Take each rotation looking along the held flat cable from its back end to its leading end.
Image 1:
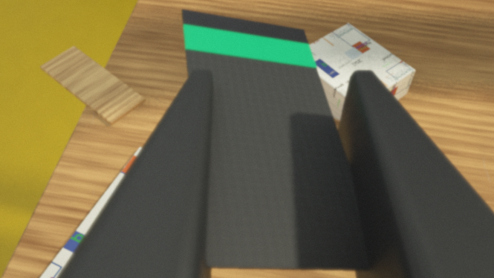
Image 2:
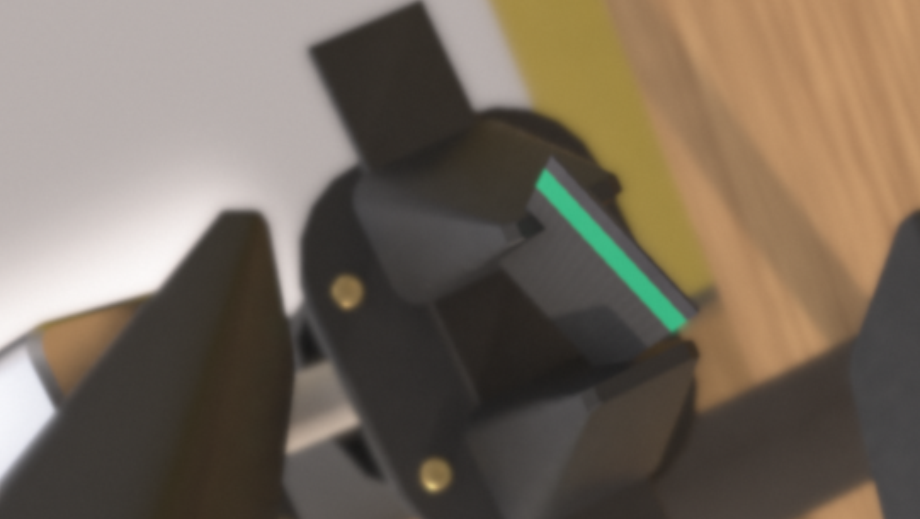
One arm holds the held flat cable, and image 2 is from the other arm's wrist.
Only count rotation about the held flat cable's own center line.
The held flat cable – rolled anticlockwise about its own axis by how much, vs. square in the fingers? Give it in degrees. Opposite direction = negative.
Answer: -16
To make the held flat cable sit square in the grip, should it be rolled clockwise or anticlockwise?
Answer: Anticlockwise
